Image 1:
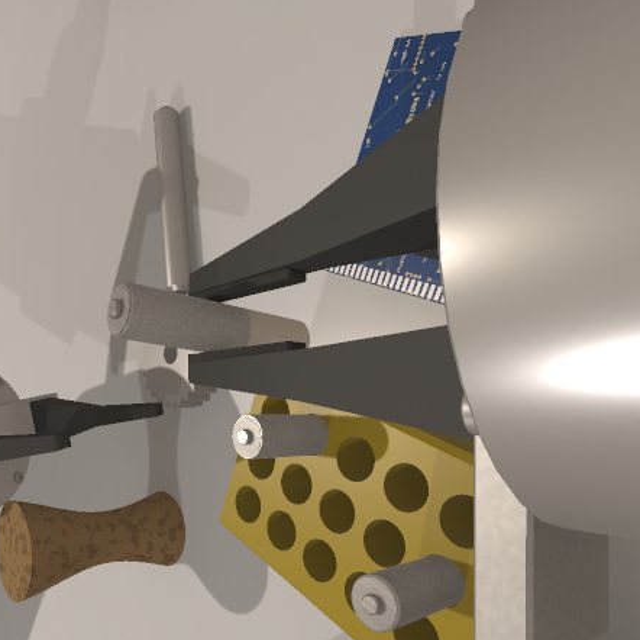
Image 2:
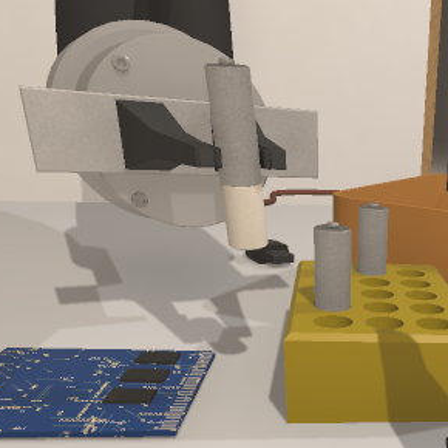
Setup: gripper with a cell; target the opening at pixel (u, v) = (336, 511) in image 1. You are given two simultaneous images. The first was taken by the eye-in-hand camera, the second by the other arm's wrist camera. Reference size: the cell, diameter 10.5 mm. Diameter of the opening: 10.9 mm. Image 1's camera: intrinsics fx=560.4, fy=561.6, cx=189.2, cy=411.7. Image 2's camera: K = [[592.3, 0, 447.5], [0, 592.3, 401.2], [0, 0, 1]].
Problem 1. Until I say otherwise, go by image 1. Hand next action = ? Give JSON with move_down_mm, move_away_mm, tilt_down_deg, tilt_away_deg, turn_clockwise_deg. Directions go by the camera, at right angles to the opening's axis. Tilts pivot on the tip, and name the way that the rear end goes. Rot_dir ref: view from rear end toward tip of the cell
{"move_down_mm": 39.8, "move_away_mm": 3.3, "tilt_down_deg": 5, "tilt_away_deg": -4, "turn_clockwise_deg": 0}
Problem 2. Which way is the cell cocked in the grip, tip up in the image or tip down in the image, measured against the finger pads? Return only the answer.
Down
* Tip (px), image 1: (294, 343)
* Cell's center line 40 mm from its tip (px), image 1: (137, 313)
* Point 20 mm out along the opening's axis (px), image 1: (280, 520)
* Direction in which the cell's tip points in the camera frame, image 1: [0.84, 0.08, 0.54]
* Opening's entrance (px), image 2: (377, 294)
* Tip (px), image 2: (248, 244)
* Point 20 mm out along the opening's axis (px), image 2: (379, 231)
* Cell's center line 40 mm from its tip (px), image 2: (229, 83)
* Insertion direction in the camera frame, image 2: [-0.08, 0.90, 0.44]
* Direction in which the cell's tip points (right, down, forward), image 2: [-0.06, 0.85, 0.53]
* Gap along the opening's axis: 16.9 mm
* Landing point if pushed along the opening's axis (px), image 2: (252, 303)
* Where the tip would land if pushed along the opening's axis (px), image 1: (341, 349)
